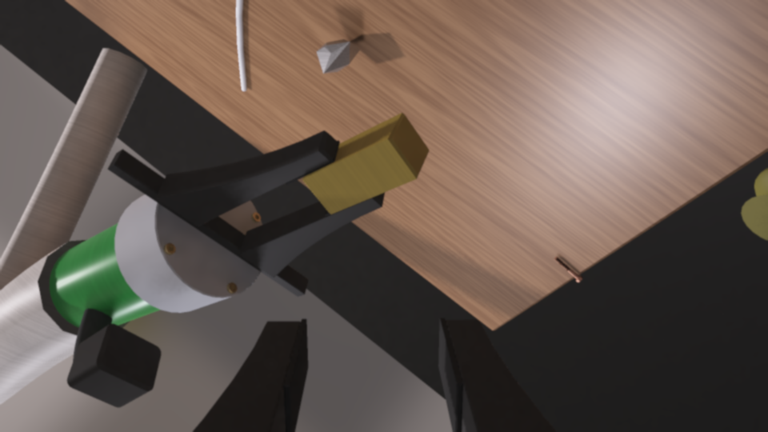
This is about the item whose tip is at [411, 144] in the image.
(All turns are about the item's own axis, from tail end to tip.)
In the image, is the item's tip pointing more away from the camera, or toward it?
Toward
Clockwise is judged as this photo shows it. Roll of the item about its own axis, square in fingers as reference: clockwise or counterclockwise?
Clockwise
